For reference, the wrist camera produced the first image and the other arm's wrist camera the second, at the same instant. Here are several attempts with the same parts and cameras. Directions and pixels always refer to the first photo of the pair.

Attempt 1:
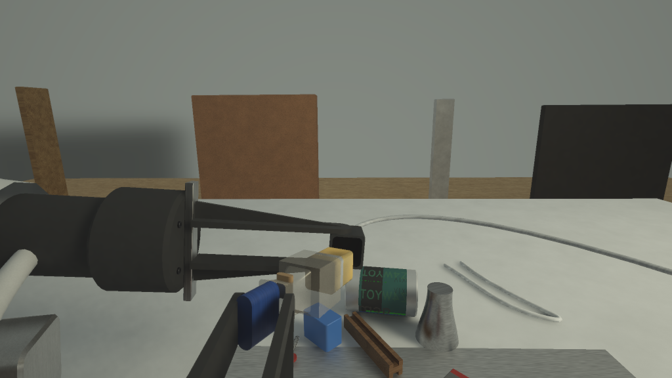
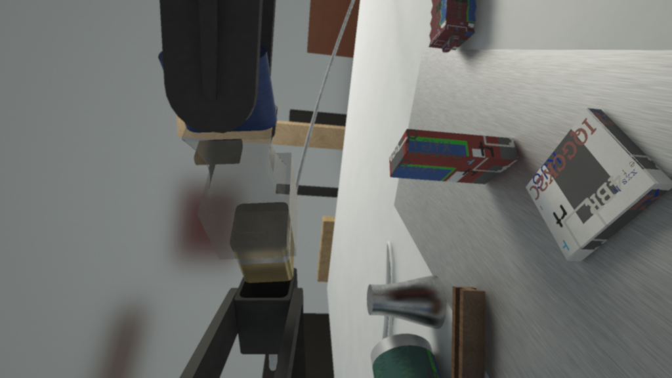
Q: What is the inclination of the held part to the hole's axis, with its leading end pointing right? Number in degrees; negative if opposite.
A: 27
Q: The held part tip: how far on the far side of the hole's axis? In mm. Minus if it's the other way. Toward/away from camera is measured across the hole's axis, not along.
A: 2.8
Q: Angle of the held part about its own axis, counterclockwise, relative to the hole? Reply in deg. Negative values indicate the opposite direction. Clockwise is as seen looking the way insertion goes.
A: 3
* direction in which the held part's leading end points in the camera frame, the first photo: [0.45, -0.08, 0.89]
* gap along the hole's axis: 15.8 mm

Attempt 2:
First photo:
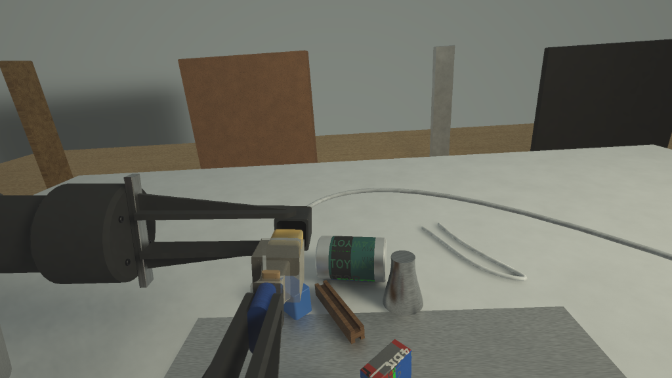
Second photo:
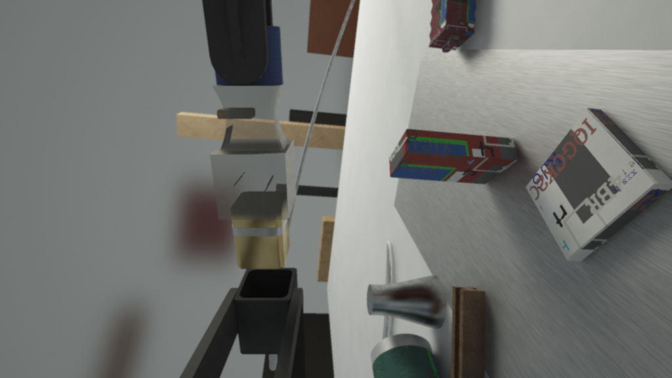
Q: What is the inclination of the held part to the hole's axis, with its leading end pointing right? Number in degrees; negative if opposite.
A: 0
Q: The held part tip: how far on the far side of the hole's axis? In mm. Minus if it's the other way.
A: 0.0
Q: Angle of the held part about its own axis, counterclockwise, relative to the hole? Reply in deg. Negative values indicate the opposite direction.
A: 0
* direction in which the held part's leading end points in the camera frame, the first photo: [0.00, -0.25, 0.97]
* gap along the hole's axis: 14.9 mm
